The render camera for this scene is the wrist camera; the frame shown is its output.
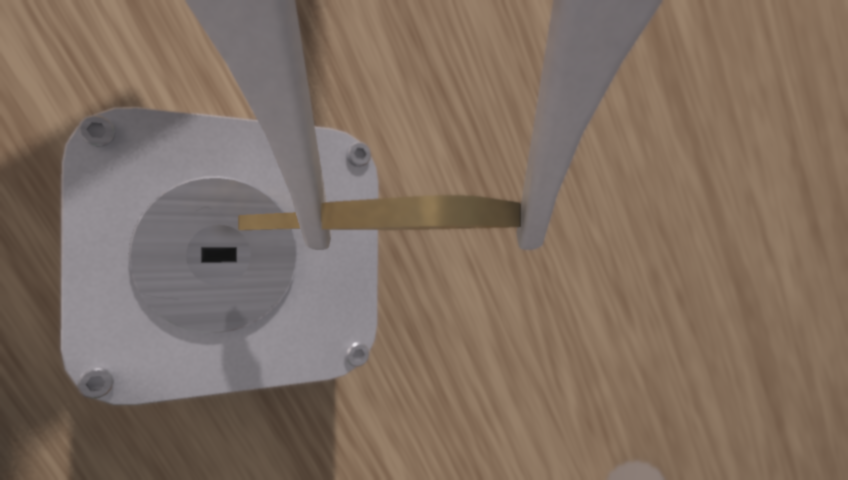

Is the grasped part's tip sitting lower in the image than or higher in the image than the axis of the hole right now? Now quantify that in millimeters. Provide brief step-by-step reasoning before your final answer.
Tip at [242, 223], hole at [219, 254]
Gap along the axis ≈ 11.9 mm
Pushed straight in, it lands at [232, 224]
Its miss has a component of 30.5 px up in the image
Scale that way ≈ 4.9 px/mm
Offset = 30.5 / 4.9 = 6.2 mm
Answer: 6.2 mm higher

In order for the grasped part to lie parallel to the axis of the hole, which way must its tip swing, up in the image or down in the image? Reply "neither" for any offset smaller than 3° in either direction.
neither

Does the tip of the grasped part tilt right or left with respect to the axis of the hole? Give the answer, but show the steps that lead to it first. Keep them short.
Tip at [242, 223]
50 mm back along its center line: [493, 213]
If it were straight, that would be at [324, 214]
The difference has a component of 193.2 px right
At about 7.53 px/mm, that's 193.2 / 7.53 = 25.7 mm
Its rear end leans asin(25.7 / 50) = 31° that way, so its tip points left
Answer: left

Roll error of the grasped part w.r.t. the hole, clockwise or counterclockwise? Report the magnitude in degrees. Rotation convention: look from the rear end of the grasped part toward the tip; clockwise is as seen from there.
1° counterclockwise
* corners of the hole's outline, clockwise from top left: [201, 246], [237, 246], [237, 262], [200, 263]
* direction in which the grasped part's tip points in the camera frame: [-0.86, 0.01, 0.51]
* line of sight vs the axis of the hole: 7°
